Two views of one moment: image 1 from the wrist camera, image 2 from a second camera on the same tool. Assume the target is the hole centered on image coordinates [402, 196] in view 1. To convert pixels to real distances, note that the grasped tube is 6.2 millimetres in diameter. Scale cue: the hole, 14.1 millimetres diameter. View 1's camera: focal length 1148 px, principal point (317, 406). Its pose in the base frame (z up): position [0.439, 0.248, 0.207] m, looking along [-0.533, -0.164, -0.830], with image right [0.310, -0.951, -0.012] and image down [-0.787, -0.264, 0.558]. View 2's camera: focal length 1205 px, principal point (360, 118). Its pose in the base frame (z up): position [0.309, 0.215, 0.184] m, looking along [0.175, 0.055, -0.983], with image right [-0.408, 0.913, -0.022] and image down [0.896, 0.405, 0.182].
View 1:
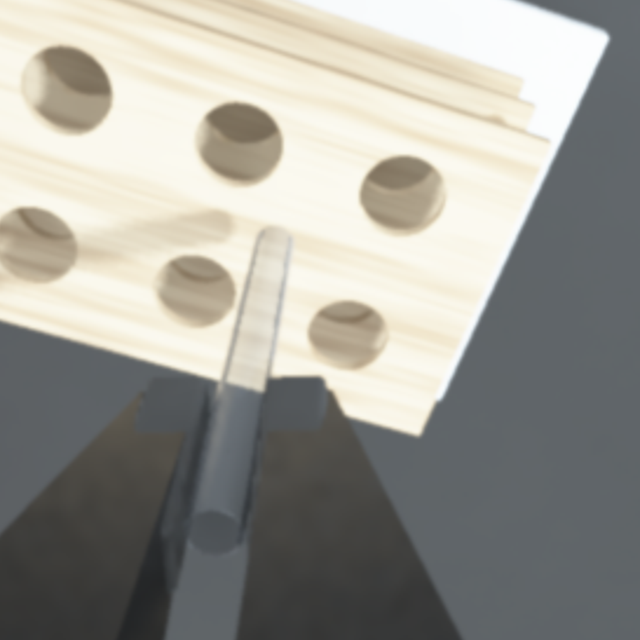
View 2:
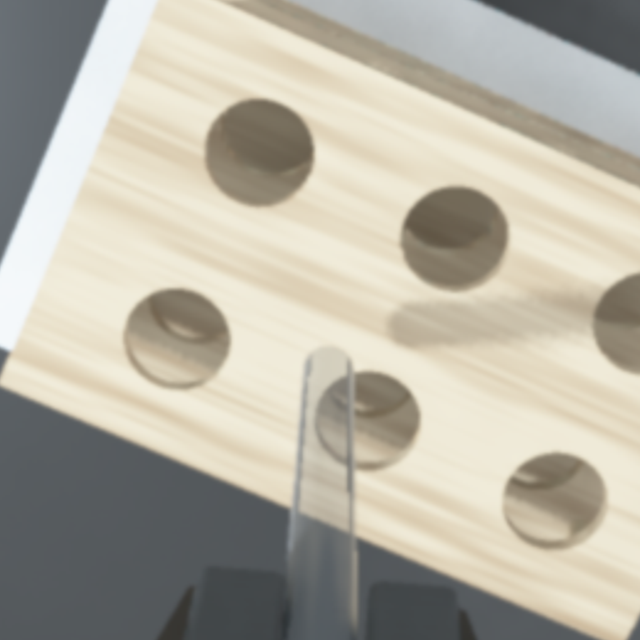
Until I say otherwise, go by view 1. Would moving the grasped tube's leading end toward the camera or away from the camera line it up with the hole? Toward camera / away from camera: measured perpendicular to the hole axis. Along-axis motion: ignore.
toward
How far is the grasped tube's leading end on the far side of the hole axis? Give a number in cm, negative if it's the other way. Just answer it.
0.24
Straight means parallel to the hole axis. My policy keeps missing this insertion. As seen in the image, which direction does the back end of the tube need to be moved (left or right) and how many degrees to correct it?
Right, 2 degrees
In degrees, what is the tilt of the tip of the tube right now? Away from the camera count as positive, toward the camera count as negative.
+3°
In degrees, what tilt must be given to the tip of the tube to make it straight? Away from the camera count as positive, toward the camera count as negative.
-3°
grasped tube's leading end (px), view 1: (274, 243)
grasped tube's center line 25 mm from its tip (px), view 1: (259, 316)
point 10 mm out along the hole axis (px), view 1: (405, 223)
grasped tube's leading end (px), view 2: (328, 369)
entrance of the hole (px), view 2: (177, 339)
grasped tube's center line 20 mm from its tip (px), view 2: (325, 454)
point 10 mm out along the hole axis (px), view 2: (162, 369)
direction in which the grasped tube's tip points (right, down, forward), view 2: [-0.01, -0.24, 0.97]
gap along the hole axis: 1.13 cm
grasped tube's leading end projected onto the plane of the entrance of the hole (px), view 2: (332, 335)
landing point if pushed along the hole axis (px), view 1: (277, 212)
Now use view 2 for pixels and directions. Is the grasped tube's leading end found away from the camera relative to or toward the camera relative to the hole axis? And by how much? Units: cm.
0.65 cm toward
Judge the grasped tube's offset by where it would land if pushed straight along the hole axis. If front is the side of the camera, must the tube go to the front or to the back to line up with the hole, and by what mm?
To the back, 6.5 mm.
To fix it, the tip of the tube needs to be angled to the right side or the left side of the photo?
It needs to be angled to the right side.
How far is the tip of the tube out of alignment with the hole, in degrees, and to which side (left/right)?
3 degrees, left
